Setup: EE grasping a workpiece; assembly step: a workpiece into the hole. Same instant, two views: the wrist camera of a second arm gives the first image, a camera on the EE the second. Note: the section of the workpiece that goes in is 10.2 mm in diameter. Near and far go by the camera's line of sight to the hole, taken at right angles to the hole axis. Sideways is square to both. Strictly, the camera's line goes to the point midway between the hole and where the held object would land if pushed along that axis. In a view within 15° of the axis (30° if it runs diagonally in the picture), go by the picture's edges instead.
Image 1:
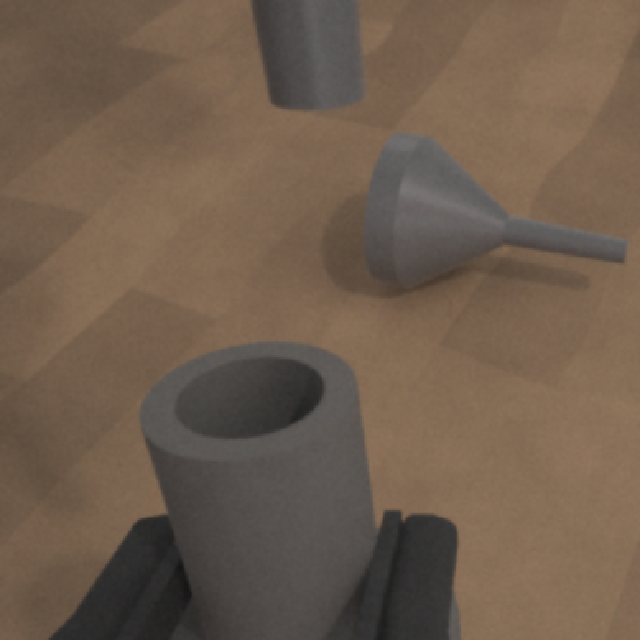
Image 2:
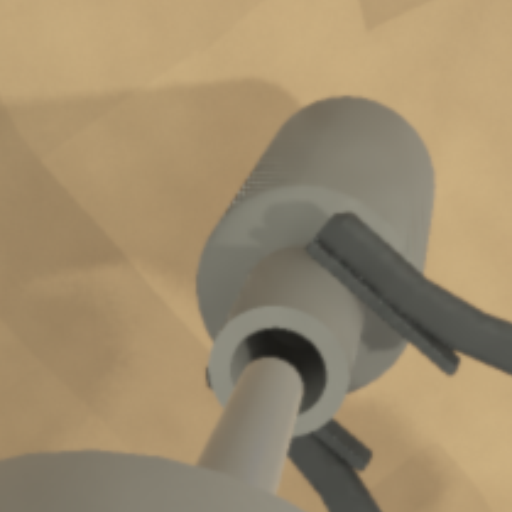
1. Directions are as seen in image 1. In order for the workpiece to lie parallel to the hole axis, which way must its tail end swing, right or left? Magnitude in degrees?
0°
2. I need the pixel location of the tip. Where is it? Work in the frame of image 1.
(318, 96)
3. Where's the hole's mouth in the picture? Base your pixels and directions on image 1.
(251, 395)
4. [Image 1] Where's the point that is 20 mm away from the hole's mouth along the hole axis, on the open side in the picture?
(210, 207)
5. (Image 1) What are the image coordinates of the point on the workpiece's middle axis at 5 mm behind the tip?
(309, 35)
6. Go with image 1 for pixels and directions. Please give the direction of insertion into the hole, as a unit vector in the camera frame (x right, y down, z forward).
[0.00, 0.83, 0.56]
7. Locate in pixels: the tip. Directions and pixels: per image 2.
(270, 387)
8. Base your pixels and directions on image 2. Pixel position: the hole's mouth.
(278, 373)
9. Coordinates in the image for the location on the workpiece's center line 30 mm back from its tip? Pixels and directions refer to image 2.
(229, 497)
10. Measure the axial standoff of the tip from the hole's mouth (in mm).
28.6 mm
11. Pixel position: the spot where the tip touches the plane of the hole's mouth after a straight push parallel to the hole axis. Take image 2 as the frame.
(299, 311)
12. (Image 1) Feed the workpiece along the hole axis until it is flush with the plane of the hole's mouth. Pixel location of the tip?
(355, 375)
